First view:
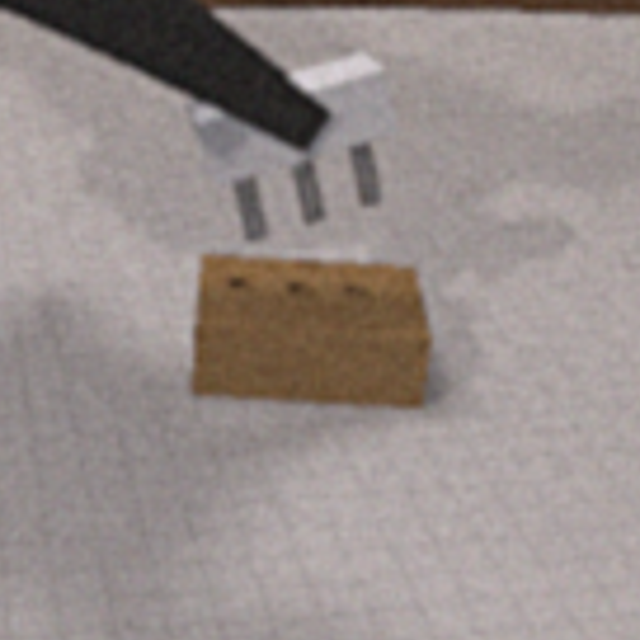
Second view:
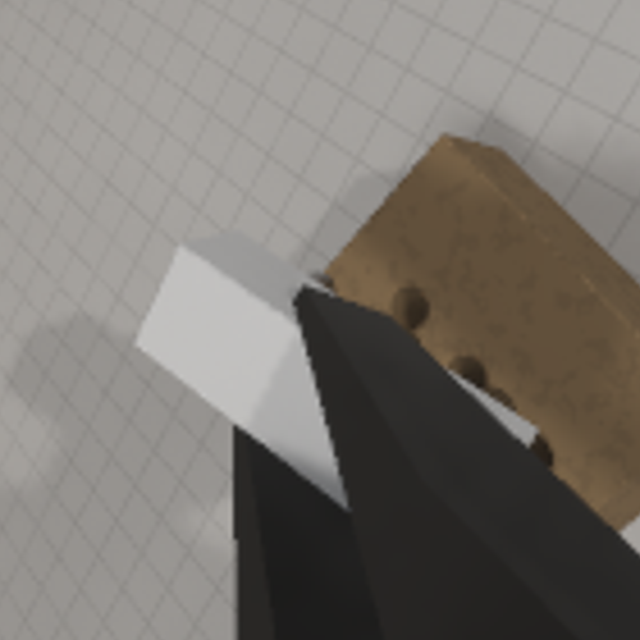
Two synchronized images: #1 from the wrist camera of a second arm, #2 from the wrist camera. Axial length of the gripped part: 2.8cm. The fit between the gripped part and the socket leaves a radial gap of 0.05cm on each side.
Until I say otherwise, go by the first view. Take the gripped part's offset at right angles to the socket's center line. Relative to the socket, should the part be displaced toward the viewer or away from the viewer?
Away from the viewer

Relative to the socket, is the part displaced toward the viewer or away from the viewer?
Toward the viewer

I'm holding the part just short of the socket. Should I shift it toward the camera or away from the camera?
I should shift it away from the camera.

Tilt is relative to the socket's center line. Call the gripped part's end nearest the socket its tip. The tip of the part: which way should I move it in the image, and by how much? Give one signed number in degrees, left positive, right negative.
16.4°

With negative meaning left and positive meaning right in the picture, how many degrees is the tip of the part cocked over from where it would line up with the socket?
16.4°

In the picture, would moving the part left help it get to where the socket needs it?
Yes

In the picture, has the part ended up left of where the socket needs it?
No

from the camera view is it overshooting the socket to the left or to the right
to the right

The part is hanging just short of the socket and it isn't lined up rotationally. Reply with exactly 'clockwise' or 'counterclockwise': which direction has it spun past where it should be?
counterclockwise

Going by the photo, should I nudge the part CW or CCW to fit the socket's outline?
Nudge it 12.8° CW.
